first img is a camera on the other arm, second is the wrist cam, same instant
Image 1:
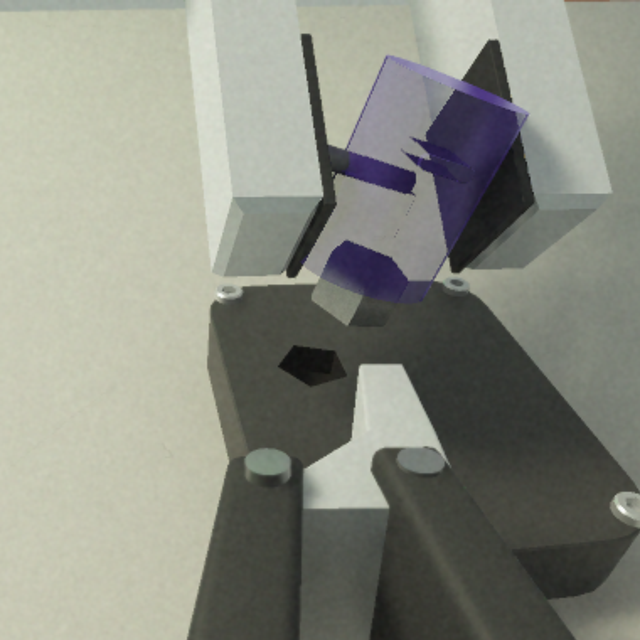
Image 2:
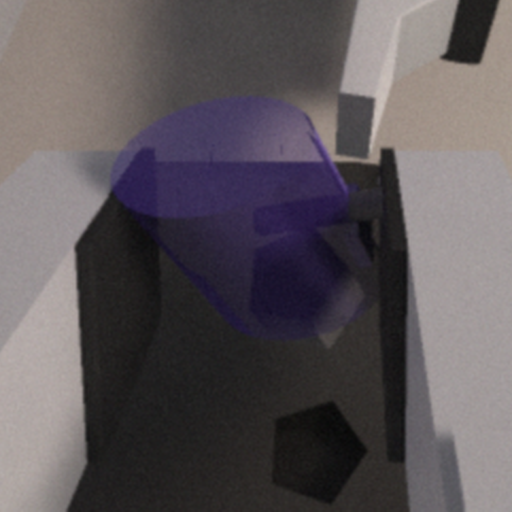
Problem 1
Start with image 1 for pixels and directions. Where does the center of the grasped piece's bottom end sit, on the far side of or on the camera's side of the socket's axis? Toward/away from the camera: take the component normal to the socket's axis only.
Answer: Camera's side
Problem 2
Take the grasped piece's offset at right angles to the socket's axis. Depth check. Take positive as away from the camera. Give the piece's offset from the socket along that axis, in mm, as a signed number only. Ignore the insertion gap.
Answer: -11
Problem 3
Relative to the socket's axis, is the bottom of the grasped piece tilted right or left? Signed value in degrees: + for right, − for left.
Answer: -14
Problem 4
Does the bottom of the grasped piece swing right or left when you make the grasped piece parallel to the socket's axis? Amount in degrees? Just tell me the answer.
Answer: 14 degrees right
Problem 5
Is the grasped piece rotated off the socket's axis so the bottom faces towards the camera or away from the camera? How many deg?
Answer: 7 degrees towards
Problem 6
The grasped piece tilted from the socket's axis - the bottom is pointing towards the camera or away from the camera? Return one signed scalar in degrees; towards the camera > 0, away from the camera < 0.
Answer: +7
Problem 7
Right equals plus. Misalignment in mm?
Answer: 4 mm
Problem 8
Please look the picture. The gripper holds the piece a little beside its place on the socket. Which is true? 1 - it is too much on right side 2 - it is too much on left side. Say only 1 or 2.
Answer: 1
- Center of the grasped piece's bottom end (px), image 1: [346, 308]
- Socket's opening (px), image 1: [312, 364]
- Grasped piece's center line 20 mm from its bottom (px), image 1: [399, 202]
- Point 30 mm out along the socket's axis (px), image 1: [336, 232]
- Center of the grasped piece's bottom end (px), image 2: [315, 304]
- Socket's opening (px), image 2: [315, 450]
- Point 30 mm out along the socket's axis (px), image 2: [309, 364]
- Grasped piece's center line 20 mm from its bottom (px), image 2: [267, 235]
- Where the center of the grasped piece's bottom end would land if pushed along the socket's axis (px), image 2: [319, 368]
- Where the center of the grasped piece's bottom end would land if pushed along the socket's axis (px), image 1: [327, 401]
